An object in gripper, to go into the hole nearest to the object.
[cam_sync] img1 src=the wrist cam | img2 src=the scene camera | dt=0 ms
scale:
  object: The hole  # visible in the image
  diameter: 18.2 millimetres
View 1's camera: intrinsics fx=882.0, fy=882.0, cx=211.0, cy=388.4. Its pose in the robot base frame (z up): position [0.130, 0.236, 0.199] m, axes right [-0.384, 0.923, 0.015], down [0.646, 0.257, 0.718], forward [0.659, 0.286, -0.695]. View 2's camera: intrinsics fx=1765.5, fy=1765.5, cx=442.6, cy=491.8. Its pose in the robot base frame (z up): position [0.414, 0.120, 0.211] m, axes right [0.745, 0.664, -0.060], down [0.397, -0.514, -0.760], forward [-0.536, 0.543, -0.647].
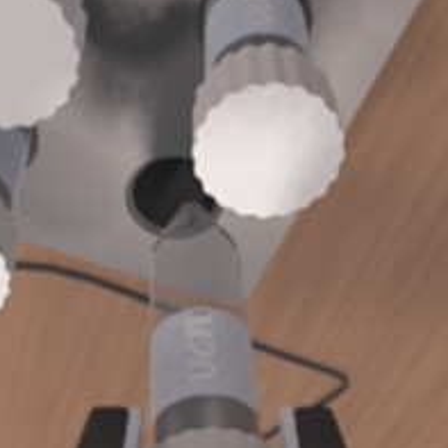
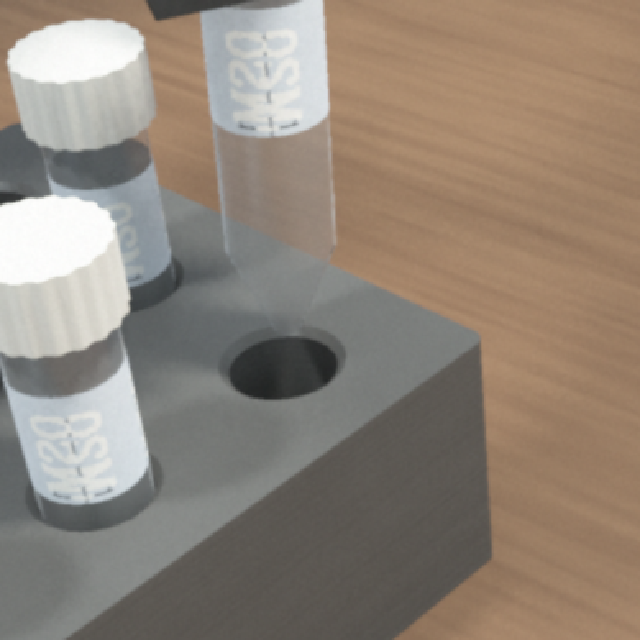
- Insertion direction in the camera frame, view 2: [0.06, 0.76, 0.65]
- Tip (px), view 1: x=191, y=210
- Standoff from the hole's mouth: 4.4 mm
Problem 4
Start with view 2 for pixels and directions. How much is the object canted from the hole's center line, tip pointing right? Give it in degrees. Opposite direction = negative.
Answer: -3
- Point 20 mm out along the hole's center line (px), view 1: x=173, y=256
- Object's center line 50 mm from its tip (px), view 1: x=203, y=389
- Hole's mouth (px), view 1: x=174, y=198
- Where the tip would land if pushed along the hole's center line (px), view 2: x=290, y=349
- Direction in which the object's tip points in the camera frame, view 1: [-0.06, -0.74, 0.67]
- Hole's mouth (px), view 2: x=282, y=361
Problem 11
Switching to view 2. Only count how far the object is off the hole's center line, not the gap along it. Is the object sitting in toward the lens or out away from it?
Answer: out
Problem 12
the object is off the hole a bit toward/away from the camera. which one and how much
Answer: away, 3.1 mm
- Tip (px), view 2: x=287, y=327
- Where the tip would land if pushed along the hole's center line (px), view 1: x=191, y=198
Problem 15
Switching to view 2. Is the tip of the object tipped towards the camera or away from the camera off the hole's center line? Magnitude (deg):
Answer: Towards, 1°
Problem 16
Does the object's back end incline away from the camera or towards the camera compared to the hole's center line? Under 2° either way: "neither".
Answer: neither
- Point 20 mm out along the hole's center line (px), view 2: x=267, y=258
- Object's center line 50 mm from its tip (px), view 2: x=264, y=42
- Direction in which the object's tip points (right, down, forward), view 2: [0.01, 0.78, 0.63]
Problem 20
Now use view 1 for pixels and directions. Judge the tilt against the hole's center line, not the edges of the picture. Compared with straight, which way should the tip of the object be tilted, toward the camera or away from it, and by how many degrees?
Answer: Away from the camera, 2°
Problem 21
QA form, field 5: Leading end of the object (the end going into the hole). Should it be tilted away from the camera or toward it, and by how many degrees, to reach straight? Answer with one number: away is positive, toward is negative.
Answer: 2°
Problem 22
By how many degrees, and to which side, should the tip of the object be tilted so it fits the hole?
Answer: 2° to the right
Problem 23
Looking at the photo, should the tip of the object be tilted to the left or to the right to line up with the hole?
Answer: To the right.
